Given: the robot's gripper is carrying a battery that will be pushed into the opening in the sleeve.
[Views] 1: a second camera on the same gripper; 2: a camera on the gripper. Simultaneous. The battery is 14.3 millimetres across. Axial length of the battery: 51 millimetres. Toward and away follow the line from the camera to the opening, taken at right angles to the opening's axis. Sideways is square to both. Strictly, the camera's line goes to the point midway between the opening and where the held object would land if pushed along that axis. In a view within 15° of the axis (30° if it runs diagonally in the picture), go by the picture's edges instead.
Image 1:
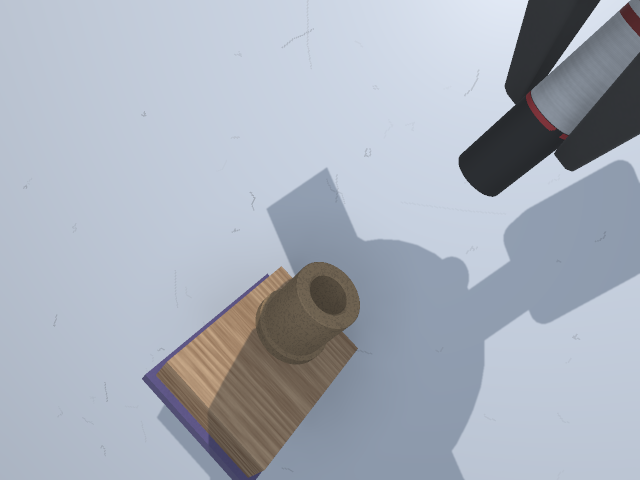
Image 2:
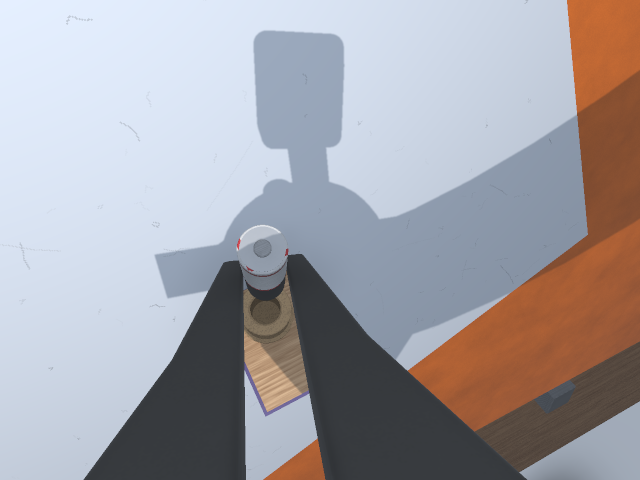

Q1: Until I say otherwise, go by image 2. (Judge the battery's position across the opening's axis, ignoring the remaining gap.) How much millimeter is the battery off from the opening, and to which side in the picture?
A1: 1.5 mm to the right
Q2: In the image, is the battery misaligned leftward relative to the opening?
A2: No
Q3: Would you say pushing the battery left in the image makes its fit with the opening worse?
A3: No
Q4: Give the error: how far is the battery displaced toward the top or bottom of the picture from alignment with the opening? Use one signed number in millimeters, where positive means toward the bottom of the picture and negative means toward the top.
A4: -0.9 mm
